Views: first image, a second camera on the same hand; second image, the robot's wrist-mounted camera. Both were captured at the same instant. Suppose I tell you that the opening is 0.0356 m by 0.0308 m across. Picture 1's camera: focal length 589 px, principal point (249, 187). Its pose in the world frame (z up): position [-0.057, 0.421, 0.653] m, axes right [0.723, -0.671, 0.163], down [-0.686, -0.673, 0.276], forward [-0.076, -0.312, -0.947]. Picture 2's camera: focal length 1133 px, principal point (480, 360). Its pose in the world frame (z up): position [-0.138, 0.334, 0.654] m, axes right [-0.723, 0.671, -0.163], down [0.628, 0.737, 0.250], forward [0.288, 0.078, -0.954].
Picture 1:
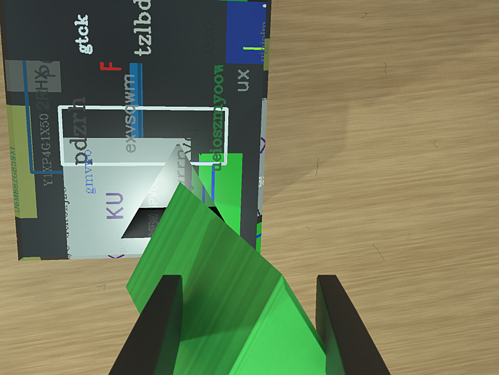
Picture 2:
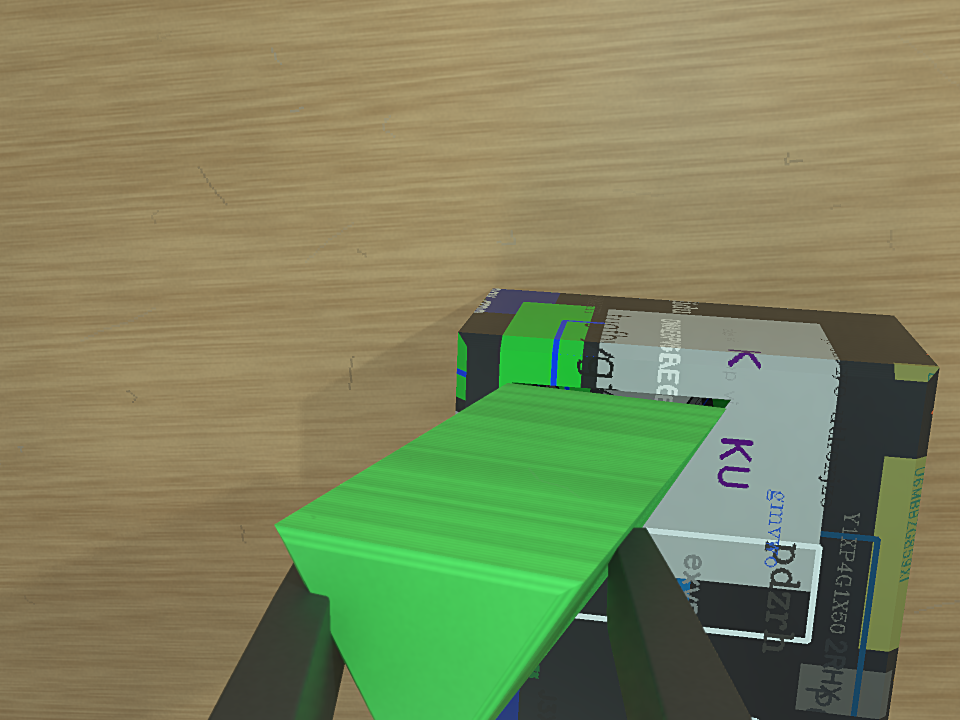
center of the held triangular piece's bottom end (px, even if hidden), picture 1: (180, 244)
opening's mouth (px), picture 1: (177, 206)
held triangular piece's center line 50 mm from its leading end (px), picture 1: (250, 329)
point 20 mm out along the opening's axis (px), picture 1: (181, 228)
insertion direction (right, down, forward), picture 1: [-0.16, -0.28, 0.95]
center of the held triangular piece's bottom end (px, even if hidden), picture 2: (613, 455)
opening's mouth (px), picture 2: (615, 450)
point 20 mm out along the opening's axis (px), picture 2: (609, 494)
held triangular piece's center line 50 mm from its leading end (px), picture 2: (478, 586)
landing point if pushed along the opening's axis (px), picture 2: (618, 418)
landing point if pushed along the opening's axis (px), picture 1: (177, 223)

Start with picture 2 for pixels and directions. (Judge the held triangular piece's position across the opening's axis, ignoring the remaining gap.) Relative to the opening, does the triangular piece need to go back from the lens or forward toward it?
Back from the lens, 5.6 mm.

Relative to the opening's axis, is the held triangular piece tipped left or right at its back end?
left

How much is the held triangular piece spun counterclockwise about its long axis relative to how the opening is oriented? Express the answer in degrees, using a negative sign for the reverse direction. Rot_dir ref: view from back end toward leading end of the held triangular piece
2.0
